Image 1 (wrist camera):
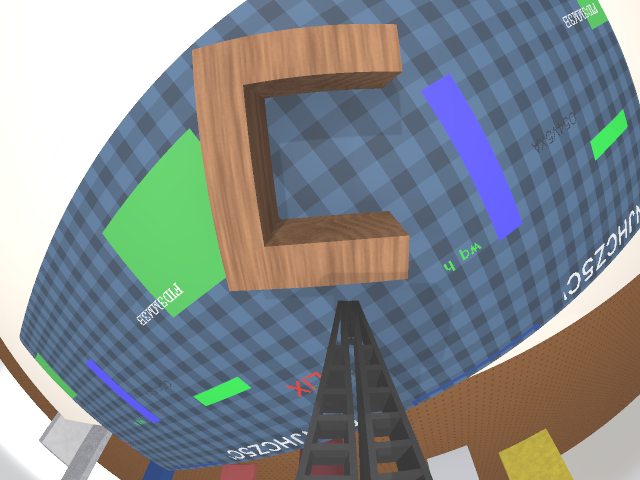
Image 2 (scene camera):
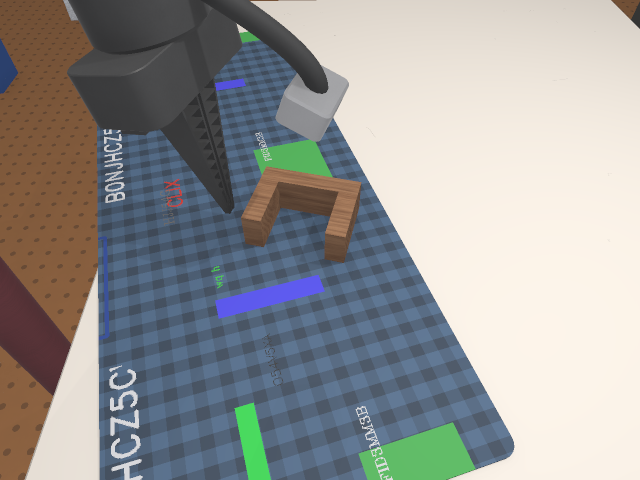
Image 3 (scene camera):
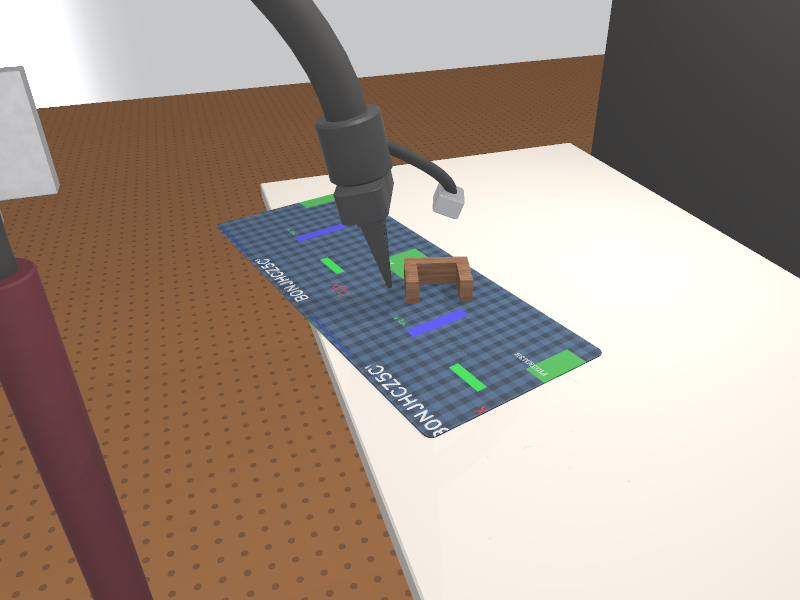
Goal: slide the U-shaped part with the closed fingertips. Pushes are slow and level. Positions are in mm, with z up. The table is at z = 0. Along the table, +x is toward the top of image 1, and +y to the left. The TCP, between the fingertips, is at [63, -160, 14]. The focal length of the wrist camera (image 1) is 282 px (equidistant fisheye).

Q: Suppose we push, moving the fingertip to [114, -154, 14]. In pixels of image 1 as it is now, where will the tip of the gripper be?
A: [335, 180]

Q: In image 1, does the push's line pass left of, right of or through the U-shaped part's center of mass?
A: Right of it

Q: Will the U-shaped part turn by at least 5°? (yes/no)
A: yes

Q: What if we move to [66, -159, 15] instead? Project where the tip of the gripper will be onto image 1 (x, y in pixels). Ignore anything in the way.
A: [346, 300]
